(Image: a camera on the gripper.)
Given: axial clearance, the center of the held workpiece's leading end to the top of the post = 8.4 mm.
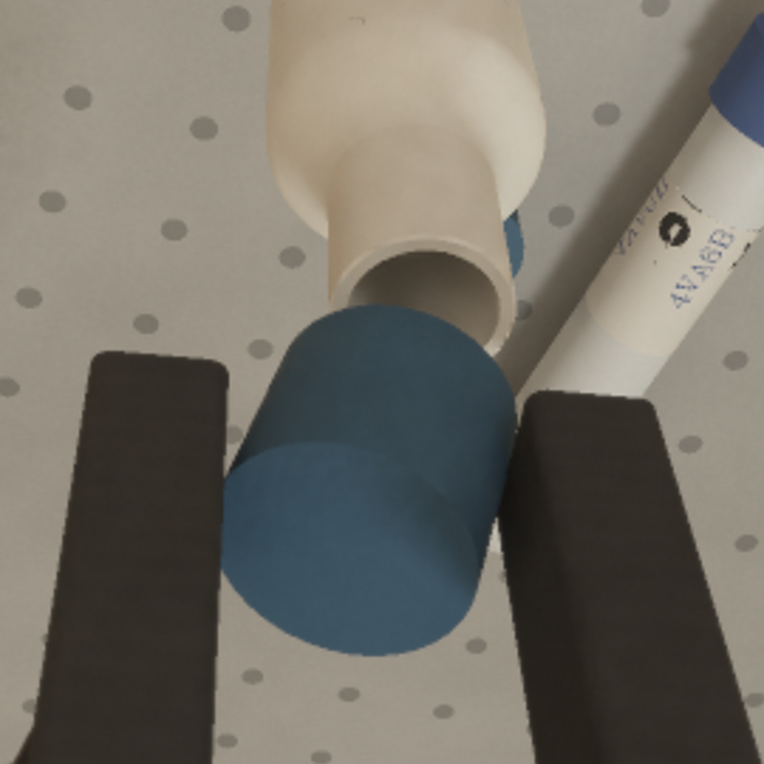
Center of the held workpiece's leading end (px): (396, 405)
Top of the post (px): (423, 313)
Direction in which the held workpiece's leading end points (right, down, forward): [0.24, -0.48, 0.84]
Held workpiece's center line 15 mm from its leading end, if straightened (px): (406, 552)
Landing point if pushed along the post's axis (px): (391, 335)

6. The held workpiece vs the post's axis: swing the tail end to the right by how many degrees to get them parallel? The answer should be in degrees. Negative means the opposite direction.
15

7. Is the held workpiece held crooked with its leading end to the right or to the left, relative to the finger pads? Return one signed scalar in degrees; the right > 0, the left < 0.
16

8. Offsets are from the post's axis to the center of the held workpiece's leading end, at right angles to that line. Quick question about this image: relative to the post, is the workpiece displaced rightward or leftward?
It's displaced leftward.

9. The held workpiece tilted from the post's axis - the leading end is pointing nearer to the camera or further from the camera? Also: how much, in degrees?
Further, 4°

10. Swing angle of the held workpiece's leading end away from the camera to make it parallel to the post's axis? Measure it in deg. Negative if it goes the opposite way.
-4

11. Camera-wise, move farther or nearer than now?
Nearer

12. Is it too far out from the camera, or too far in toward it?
Too far out from the camera, 1.9 mm.
